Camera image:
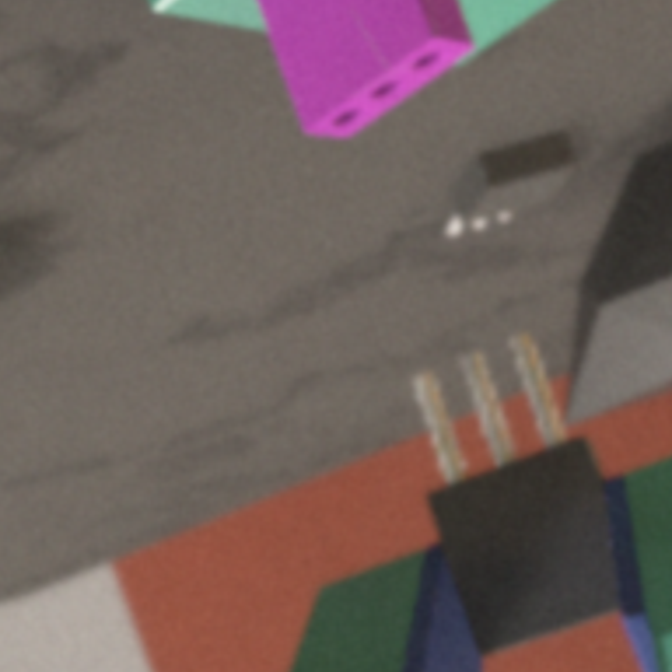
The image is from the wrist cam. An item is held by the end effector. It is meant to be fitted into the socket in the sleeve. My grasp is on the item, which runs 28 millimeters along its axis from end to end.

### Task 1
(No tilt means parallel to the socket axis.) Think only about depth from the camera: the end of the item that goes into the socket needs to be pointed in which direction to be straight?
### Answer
Toward the camera
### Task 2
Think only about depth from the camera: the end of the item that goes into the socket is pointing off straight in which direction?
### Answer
Away from the camera
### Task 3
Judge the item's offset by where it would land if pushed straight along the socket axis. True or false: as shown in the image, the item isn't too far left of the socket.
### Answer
False
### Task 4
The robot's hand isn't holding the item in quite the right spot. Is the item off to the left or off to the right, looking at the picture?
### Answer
It's off to the left.
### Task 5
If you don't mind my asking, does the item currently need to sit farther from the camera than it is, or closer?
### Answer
closer
